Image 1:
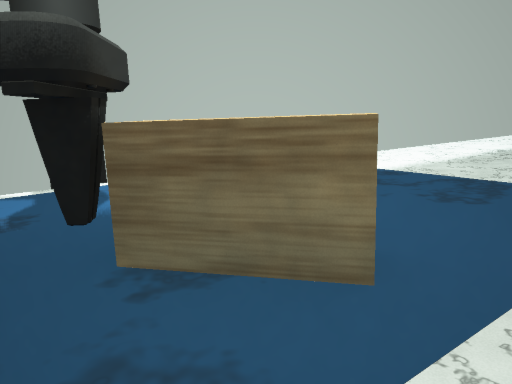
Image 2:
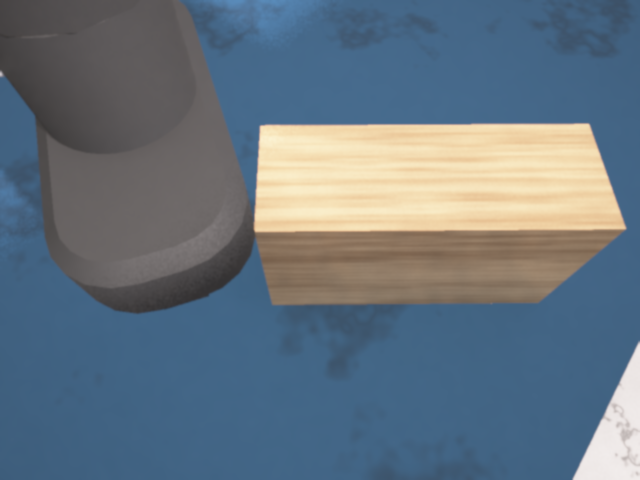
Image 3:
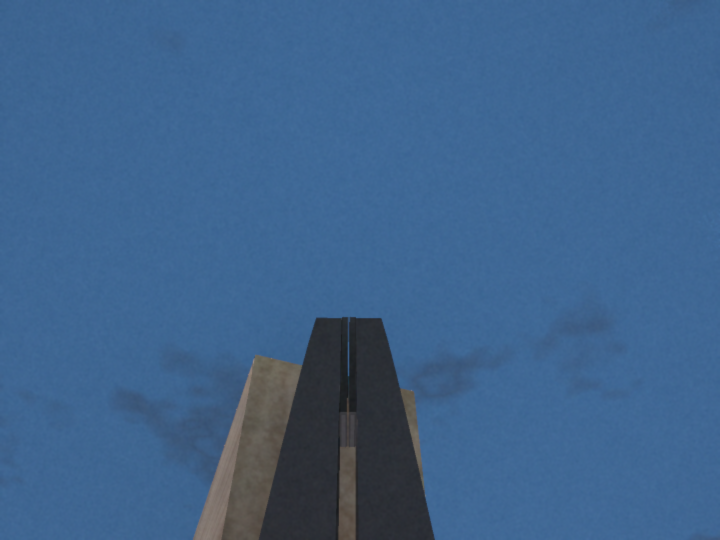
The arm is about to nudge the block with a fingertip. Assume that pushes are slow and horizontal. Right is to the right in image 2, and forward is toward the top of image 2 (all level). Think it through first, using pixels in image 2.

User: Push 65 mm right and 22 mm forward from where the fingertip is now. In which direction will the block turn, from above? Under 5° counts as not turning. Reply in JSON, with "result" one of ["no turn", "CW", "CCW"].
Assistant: Center of mass: [414, 223]
Path: [202, 258] to [332, 220]
Looking along the push, its line passes 25 mm left of the center of mass.
Pushing on the left turns it clockwise.
Answer: {"result": "CW"}
